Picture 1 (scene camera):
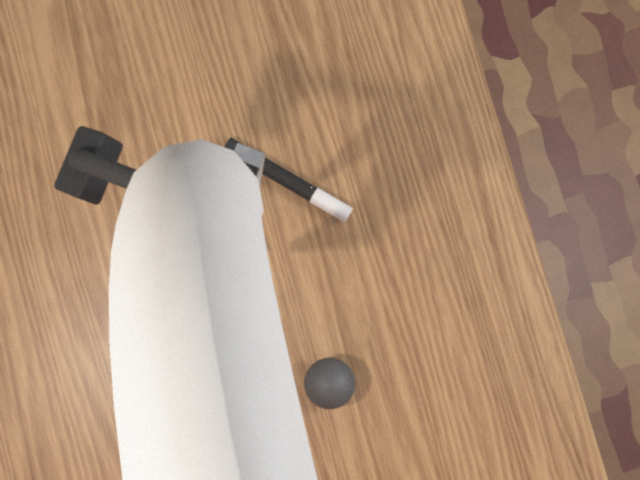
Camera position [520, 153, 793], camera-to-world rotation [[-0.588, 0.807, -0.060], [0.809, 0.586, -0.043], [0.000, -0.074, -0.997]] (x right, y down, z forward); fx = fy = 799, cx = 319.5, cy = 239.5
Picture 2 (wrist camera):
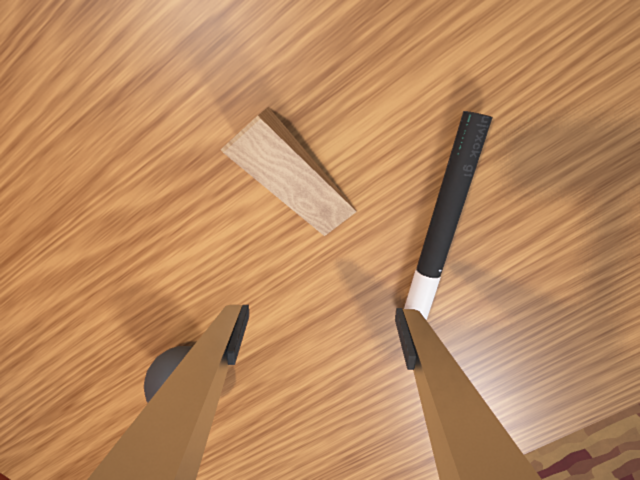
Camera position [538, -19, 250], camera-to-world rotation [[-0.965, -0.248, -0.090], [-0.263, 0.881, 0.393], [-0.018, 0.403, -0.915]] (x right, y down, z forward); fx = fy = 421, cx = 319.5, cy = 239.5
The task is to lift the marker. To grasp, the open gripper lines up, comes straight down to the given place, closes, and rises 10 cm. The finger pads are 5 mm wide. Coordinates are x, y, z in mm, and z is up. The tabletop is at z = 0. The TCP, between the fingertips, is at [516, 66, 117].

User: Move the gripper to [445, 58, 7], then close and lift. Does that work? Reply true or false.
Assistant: true
